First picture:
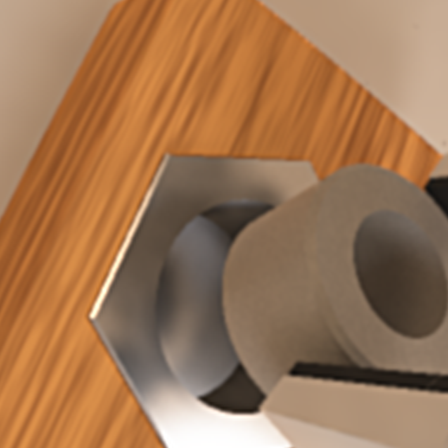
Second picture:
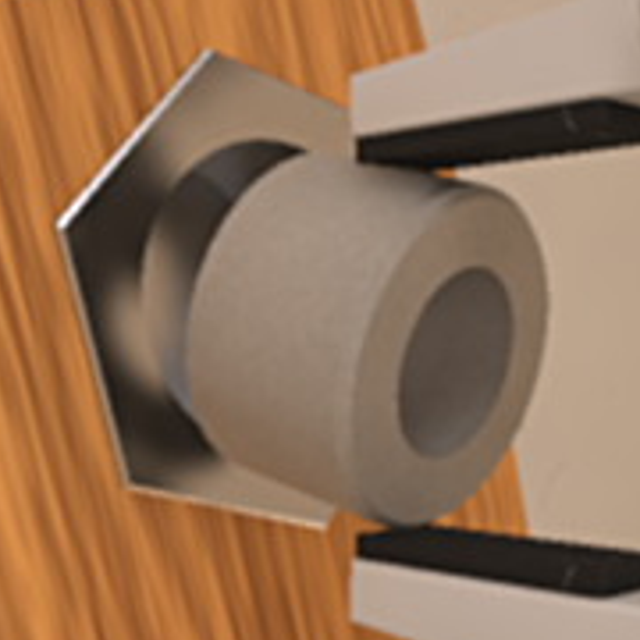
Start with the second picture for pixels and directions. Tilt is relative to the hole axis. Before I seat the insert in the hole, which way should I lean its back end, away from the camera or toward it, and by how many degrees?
Toward the camera, by 9.8 degrees.

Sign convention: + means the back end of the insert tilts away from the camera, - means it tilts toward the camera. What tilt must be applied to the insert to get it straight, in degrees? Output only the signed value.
-9.8

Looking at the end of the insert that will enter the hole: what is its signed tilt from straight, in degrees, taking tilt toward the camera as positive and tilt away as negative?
9.8°

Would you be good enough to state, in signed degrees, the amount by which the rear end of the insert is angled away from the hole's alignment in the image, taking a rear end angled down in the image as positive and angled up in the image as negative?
+15.1°

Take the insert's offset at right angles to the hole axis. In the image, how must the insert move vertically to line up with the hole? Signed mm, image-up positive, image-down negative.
+2.2 mm

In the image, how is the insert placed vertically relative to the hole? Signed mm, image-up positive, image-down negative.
-2.2 mm

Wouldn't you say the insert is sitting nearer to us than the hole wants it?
Yes

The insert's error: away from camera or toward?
Toward the camera.

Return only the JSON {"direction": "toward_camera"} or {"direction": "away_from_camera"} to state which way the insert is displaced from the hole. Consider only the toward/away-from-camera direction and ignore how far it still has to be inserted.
{"direction": "toward_camera"}
